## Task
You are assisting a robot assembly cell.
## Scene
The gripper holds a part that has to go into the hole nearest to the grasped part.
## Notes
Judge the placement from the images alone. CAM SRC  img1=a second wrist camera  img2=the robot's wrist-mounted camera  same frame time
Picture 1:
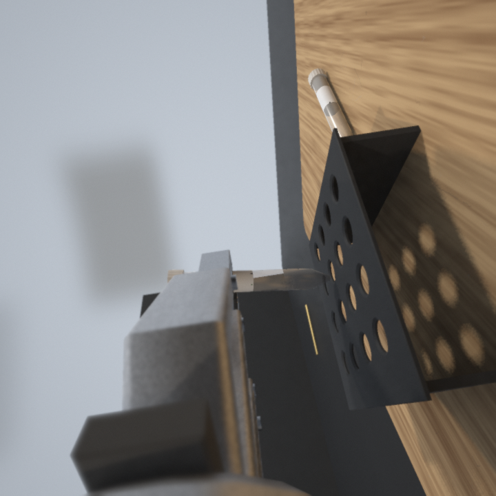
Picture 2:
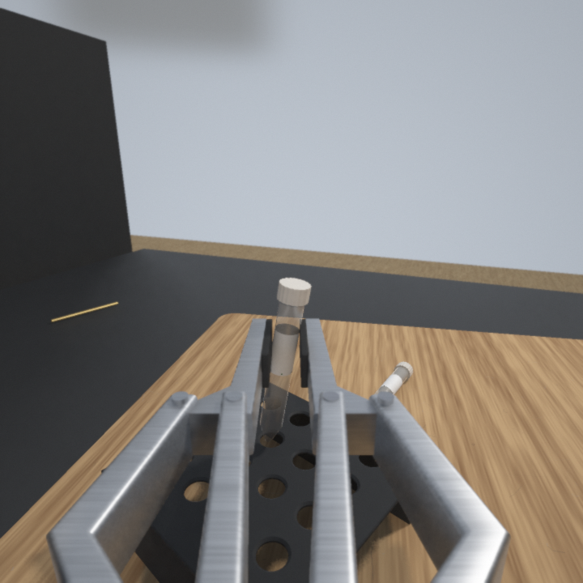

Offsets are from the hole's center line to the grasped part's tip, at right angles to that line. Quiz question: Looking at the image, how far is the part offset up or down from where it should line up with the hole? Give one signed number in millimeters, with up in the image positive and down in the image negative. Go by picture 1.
-3.1 mm
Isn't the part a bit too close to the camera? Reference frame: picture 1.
Yes
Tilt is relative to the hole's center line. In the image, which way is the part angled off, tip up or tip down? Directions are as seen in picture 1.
Tip down
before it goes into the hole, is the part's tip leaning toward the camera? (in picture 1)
no
